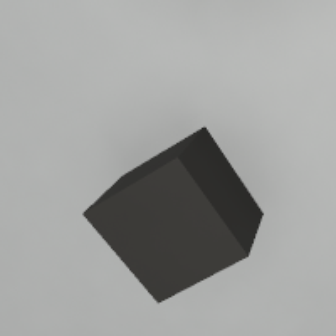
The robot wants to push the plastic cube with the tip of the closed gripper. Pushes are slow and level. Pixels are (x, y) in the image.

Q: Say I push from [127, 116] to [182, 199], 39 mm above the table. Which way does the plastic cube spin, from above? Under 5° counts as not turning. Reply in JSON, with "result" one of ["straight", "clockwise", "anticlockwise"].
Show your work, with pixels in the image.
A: In the image, it goes mostly down.
The center of mass is at [181, 213]. Projected to the push's height, it's at [175, 223].
The push's line passes right of the center of mass.
Pushing down, right of the center of mass, turns it clockwise.
Answer: {"result": "clockwise"}
